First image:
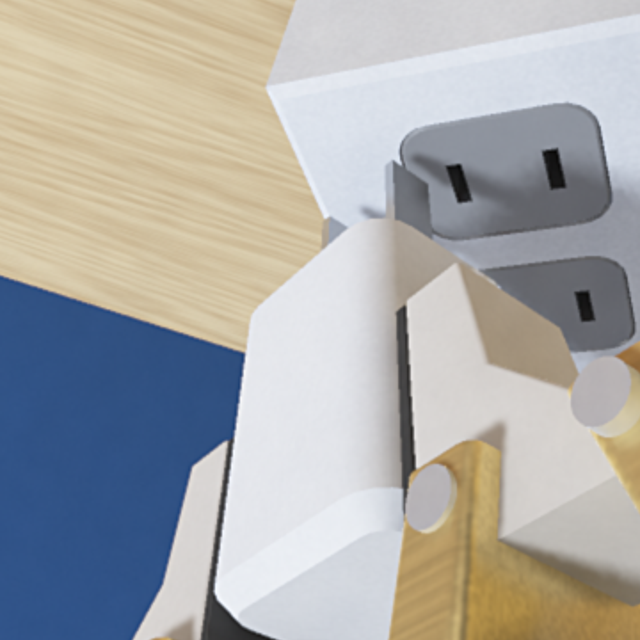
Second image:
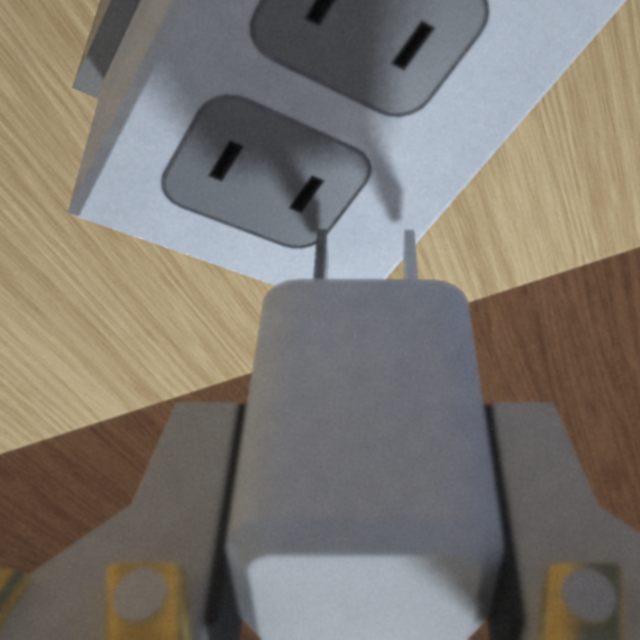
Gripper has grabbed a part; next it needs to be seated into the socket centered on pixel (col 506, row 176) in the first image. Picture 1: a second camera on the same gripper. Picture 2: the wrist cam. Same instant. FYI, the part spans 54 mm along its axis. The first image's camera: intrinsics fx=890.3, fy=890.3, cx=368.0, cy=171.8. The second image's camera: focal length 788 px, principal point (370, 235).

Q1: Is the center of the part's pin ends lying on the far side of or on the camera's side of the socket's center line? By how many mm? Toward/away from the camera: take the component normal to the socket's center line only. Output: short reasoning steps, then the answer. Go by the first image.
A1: The first image: tip at (374, 201), socket at (506, 176)
The second image: tip at (365, 244), socket at (267, 178)
Let g be the gap along the axis, d the offset away from the first image's camera, and s the offset to the right in the first image
s ≈ -17.2 mm
In the first image it looks 3.3 mm out along the axis: 0.65 g + 0.76 d + 0.08 s = 3.3
In the second image it looks 9.9 mm out along the axis: 0.62 g - 0.55 d - 0.57 s = 9.9
Solving: g = 3.2 mm, d = 3.4 mm
=> Far side, 3.4 mm
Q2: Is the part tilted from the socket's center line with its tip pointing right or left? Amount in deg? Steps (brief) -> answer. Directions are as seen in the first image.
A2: Tip at (374, 201)
50 mm back along its center line: (379, 561)
If it were straight, that would be at (314, 567)
The difference has a component of 64.5 px right
At about 10.99 px/mm, that's 64.5 / 10.99 = 5.9 mm
Its back end leans asin(5.9 / 50) = 7° that way, so its tip points left
=> Left, 7°
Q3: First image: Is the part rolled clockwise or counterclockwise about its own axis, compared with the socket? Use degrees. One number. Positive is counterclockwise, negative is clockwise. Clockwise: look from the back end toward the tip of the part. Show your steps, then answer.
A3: Across its tip, its midline runs from (356, 189) to (391, 212)
Matched to the socket, that would run from (367, 183) to (381, 218)
So it's rolled about 32° counterclockwise
=> 32
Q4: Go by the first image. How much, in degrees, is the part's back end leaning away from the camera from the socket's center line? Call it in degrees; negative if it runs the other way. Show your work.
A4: If it were straight, the part would be seen about 43° from end-on
It's seen about 40° from end-on
Its back end leans 43 - 40 = 3° towards the camera, so its tip points away from the camera
=> -3
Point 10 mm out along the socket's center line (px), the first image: (506, 229)
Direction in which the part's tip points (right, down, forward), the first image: [0.00, -0.62, 0.78]
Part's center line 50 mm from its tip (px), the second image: (364, 563)
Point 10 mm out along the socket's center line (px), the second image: (267, 225)
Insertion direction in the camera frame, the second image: [-0.11, -0.67, 0.73]
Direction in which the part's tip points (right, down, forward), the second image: [0.00, -0.62, 0.78]
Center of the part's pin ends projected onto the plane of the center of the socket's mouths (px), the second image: (363, 229)
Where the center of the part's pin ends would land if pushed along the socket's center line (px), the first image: (377, 185)
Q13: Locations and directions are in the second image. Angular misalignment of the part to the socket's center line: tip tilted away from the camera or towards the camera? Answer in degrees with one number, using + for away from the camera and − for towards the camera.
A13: 4
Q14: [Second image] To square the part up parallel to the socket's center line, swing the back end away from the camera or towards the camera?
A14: Away
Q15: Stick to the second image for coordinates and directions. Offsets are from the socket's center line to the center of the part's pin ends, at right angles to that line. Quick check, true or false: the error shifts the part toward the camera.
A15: False
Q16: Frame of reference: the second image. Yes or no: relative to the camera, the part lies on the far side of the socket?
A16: Yes
